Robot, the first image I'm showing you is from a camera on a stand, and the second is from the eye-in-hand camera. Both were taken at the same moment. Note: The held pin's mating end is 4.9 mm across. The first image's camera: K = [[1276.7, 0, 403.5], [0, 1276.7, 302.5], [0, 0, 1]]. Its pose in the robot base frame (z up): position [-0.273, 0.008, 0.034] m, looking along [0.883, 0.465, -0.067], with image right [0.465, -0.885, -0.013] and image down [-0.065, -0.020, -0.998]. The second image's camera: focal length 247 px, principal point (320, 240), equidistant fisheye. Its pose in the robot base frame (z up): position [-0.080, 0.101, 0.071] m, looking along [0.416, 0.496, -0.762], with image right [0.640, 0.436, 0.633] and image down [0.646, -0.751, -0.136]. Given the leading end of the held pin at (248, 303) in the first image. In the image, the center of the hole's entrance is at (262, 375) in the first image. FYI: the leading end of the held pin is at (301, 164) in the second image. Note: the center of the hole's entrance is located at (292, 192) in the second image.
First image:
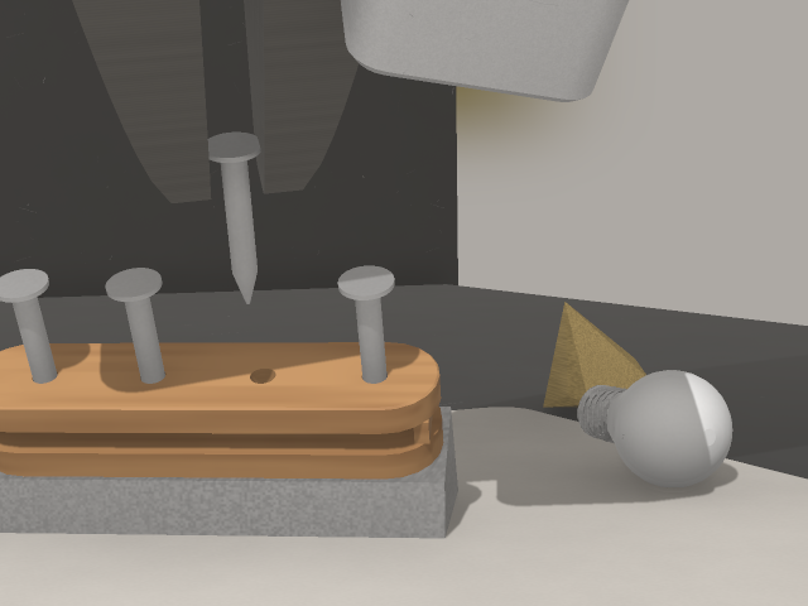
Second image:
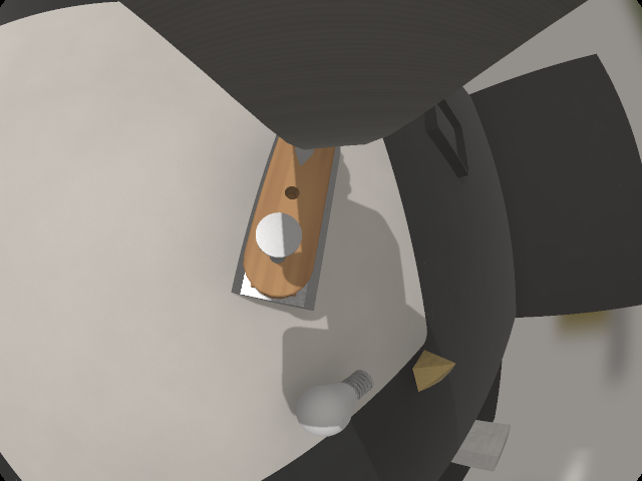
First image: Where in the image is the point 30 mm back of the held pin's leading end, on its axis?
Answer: (234, 163)
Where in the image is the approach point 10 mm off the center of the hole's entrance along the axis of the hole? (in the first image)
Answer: (256, 334)
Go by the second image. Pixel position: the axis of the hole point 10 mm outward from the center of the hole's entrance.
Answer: (294, 178)
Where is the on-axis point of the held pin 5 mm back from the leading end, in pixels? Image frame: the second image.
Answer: (303, 155)
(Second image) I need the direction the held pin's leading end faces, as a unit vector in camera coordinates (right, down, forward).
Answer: [-0.18, 0.23, 0.95]
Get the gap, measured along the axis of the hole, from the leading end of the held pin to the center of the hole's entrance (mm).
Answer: 16.7 mm
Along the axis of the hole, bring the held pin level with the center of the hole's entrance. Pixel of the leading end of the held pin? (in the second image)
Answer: (295, 190)
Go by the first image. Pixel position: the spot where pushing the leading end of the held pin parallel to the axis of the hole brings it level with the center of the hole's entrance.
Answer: (258, 372)
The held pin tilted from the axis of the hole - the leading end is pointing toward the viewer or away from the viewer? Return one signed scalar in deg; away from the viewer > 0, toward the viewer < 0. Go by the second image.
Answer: 2
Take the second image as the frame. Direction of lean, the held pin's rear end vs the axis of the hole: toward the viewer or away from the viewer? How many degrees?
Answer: Toward, 2 degrees
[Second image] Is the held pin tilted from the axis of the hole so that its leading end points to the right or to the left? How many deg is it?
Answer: Left, 1 degree
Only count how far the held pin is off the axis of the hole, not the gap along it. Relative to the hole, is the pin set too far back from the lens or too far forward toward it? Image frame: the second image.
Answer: Too far back from the lens, 1.0 mm.
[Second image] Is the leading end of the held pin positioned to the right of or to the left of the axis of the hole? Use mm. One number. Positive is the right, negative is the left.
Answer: 1.1
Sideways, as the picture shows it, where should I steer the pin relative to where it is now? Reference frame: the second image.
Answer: Further left
